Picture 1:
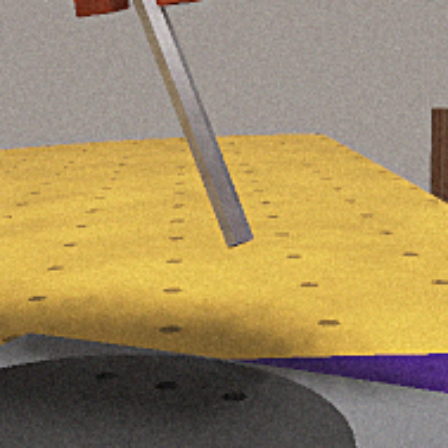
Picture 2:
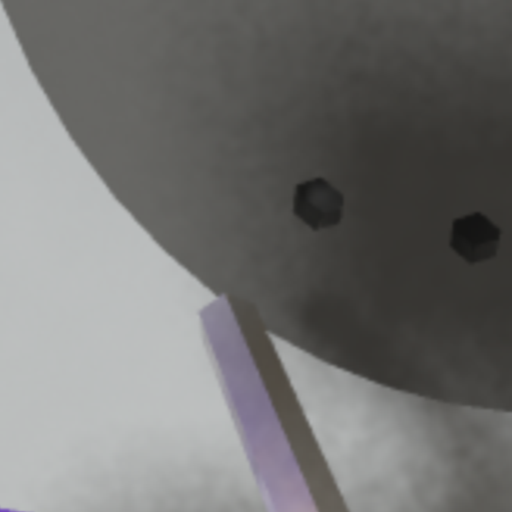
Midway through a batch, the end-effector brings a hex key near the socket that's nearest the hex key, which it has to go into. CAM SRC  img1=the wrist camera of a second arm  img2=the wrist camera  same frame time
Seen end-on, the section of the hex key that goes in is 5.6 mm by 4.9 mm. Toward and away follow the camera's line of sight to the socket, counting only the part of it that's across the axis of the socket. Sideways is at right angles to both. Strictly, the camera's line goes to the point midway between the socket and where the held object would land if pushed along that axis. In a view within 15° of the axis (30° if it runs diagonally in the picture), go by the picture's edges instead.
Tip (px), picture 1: [241, 243]
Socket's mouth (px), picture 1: [234, 396]
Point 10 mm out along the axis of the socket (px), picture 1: [233, 351]
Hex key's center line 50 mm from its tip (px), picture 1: [153, 16]
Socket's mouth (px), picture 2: [318, 204]
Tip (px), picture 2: [227, 320]
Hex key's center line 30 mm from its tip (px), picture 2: [305, 507]
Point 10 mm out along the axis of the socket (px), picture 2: [301, 236]
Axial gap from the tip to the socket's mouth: 32.7 mm
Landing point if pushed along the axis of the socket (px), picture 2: [295, 201]
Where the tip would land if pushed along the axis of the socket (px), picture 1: [245, 398]
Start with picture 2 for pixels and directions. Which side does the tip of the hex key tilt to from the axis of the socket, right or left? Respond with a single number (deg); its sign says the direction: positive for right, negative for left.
-21.6
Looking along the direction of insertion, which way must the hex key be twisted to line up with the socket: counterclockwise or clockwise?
clockwise
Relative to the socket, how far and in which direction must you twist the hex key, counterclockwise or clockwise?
Twist it 11.5° clockwise.
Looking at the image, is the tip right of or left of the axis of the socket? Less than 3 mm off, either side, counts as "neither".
neither
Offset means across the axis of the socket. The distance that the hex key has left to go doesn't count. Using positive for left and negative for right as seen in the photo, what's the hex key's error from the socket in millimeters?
+2.2 mm
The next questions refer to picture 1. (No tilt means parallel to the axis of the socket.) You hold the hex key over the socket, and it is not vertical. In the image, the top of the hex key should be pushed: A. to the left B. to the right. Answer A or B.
B
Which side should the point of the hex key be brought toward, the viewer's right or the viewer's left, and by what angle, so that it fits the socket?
The viewer's left, 19.3°
